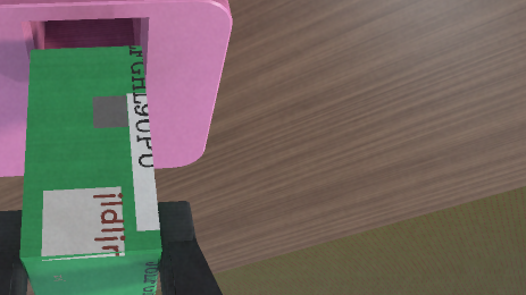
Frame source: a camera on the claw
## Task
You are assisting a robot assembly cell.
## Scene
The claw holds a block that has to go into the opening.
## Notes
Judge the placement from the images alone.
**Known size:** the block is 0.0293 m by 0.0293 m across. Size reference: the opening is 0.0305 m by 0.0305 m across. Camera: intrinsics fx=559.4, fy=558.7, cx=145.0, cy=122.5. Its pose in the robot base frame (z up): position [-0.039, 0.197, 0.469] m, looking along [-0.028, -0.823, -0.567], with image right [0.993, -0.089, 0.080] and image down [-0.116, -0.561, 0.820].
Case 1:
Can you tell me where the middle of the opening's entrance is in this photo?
(88, 61)
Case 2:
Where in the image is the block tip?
(89, 80)
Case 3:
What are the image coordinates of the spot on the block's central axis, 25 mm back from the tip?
(91, 154)
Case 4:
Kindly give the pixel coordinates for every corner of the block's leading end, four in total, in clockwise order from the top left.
(33, 49), (138, 45), (136, 107), (45, 111)
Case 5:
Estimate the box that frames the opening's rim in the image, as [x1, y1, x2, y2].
[29, 22, 141, 95]
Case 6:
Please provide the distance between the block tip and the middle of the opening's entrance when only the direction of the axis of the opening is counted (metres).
0.0072
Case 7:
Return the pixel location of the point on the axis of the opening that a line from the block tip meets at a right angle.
(89, 80)
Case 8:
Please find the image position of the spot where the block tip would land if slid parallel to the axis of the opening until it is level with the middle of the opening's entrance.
(88, 61)
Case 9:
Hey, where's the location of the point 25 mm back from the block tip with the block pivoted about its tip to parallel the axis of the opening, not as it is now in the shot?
(91, 154)
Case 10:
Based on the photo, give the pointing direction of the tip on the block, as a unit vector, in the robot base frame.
[0.00, 0.00, -1.00]
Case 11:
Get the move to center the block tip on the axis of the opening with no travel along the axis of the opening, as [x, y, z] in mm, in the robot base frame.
[0.1, 0.1, 0.0]
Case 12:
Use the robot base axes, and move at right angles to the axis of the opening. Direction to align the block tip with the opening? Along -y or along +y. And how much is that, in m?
0.0001 m +y
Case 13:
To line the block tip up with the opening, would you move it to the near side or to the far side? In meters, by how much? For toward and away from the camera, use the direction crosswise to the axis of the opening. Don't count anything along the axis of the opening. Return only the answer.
0.0001 m to the near side
